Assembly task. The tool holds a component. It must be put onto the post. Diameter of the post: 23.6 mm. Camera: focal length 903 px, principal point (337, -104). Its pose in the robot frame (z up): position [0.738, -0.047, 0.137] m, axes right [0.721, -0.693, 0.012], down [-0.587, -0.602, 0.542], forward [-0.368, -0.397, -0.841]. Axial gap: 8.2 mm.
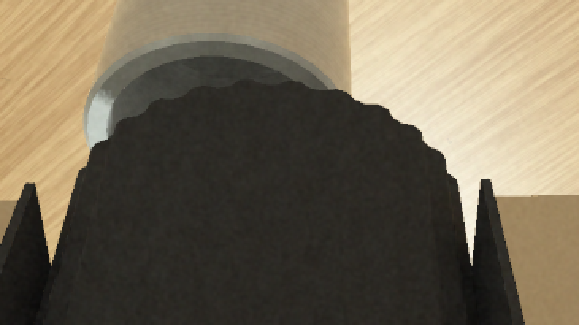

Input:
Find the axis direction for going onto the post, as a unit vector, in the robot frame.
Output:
[0.00, 0.00, -1.00]
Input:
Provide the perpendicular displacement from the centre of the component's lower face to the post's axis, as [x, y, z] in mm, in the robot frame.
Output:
[-3.1, 3.7, 0.0]
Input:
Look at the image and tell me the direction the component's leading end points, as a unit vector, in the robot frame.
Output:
[0.00, 0.00, -1.00]
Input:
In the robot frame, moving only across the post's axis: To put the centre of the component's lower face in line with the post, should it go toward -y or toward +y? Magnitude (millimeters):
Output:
4 mm +y
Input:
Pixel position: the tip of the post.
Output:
(218, 138)
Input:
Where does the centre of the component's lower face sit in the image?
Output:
(268, 220)
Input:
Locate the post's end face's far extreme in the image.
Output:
(212, 221)
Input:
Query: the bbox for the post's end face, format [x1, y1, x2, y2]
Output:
[87, 42, 346, 221]
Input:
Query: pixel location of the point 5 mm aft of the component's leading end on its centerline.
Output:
(265, 276)
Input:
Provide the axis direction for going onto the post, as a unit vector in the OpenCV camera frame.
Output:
[-0.01, -0.54, 0.84]
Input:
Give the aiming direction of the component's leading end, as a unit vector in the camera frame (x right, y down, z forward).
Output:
[-0.01, -0.54, 0.84]
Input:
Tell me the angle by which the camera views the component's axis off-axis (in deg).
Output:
53
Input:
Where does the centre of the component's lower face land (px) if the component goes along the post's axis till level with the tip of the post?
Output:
(273, 142)
